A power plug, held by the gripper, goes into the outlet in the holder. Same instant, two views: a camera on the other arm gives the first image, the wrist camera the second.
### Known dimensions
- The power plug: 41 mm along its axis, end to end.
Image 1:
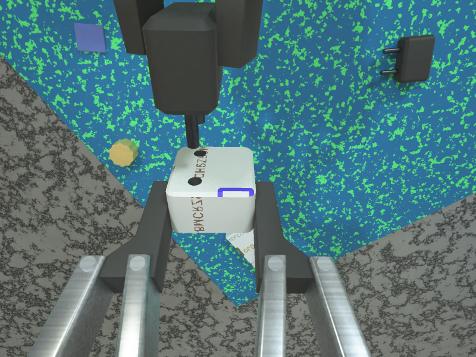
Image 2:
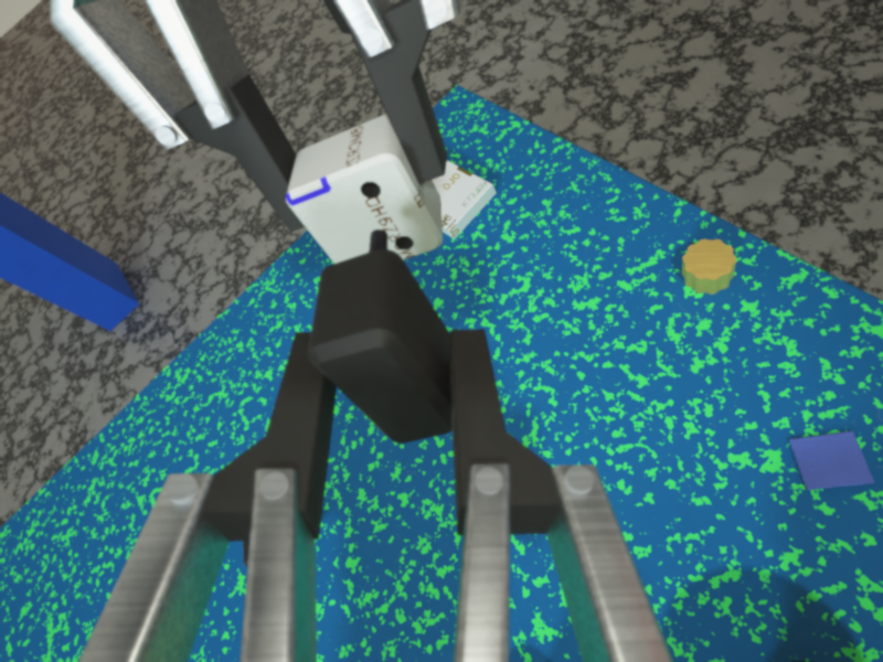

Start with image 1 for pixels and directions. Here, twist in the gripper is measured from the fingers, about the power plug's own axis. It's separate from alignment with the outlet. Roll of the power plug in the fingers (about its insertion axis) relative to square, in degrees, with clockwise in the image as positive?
-22°
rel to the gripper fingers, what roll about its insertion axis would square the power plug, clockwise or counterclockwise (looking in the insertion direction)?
clockwise
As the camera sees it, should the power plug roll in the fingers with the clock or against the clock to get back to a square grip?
with the clock
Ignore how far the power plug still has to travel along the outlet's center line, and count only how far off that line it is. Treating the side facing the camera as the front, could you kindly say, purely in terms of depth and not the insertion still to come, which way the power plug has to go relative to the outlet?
Toward the front
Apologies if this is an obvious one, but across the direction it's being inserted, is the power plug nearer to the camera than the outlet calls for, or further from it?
further
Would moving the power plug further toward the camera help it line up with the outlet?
Yes
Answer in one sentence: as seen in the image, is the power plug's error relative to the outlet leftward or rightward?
Its error is rightward.
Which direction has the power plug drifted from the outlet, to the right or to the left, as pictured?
It has drifted to the right.
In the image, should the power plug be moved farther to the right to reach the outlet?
No
